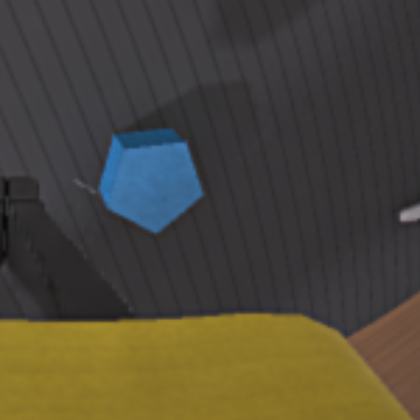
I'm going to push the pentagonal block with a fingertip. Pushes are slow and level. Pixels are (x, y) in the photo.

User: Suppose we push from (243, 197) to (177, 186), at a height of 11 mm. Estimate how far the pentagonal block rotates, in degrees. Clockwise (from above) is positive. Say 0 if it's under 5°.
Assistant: 0
